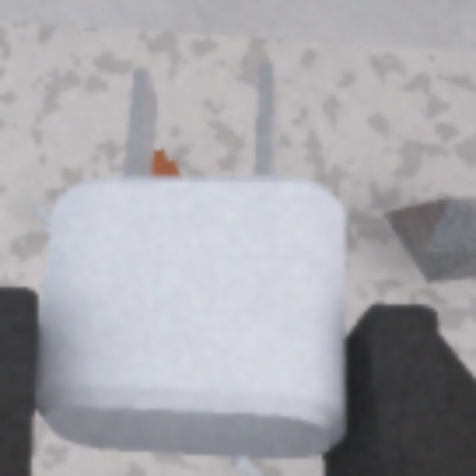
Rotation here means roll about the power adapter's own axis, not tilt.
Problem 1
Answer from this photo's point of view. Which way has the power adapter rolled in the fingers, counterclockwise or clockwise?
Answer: counterclockwise
